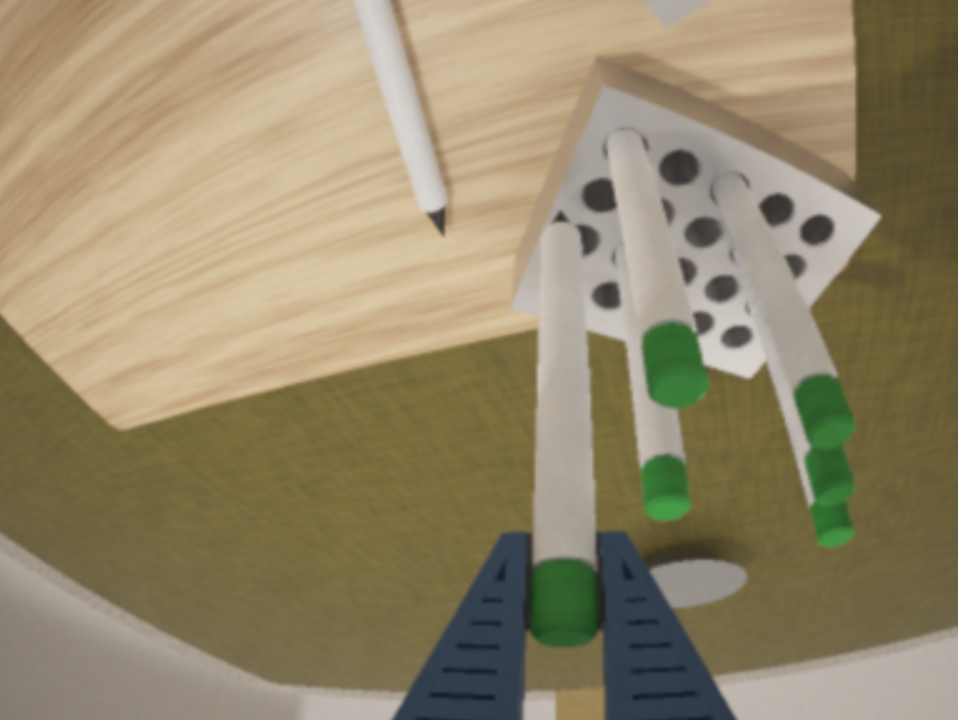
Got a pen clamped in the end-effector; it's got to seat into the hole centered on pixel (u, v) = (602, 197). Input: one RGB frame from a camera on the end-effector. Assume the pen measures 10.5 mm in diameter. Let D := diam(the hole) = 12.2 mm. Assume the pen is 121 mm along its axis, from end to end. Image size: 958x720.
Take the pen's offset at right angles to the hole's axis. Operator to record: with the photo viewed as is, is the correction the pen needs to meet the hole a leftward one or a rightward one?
Rightward
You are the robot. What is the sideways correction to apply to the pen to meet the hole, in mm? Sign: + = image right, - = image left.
+12.6 mm
